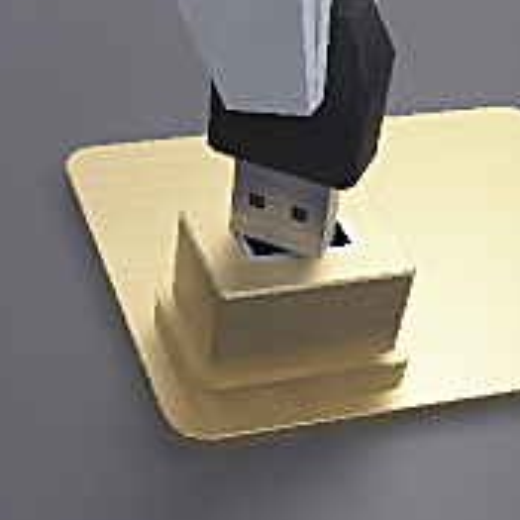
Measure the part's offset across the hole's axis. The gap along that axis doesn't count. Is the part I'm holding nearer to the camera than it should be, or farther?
It's nearer than it should be.
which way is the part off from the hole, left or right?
left
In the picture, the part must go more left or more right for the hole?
More right
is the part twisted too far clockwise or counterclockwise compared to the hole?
clockwise
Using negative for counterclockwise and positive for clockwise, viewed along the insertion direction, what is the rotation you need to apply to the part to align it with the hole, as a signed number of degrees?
-43°
